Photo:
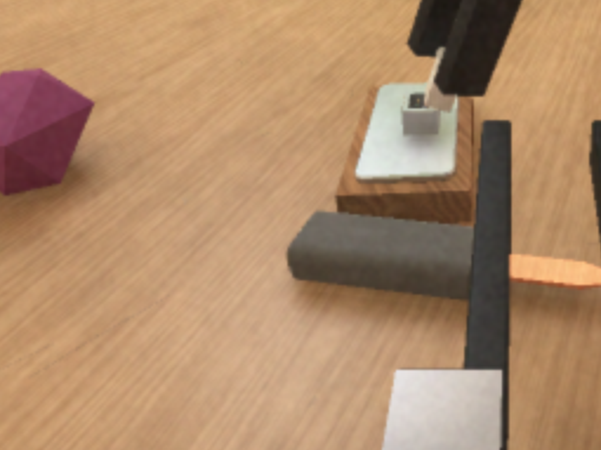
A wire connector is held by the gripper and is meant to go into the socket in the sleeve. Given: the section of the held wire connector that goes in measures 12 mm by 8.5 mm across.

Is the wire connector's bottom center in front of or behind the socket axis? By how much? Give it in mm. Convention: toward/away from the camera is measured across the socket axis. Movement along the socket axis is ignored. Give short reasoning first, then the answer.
Bottom at (437, 100), socket at (420, 100)
Gap along the axis ≈ 21.8 mm
Pushed straight in, it lands at (441, 159)
Its miss has a component of 60.0 px toward the viewer
Scale that way ≈ 1.38 px/mm
Offset = 60.0 / 1.38 = 43.5 mm
Answer: in front, 43.5 mm

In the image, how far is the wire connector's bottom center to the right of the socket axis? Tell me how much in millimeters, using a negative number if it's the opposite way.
5.9

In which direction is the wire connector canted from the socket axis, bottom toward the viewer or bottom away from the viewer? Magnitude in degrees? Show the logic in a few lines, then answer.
Bottom at (437, 100)
10 mm back along its center line: (447, 73)
If it were straight, that would be at (435, 71)
The difference has a component of 1.0 px toward the viewer
At about 1.36 px/mm, that's 1.0 / 1.36 = 0.7 mm
Its top leans asin(0.7 / 10) = 4° that way, so its bottom points away from the viewer
Answer: away, 4°

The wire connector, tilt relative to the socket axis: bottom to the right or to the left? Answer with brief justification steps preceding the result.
Bottom at (437, 100)
10 mm back along its center line: (447, 73)
If it were straight, that would be at (435, 71)
The difference has a component of 11.6 px to the right
At about 3.27 px/mm, that's 11.6 / 3.27 = 3.5 mm
Its top leans asin(3.5 / 10) = 20° that way, so its bottom points to the left
Answer: left

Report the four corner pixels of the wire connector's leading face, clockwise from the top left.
(425, 87), (450, 94), (450, 113), (423, 106)

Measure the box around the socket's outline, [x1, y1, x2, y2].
[407, 92, 433, 108]

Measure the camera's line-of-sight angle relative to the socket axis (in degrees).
63°
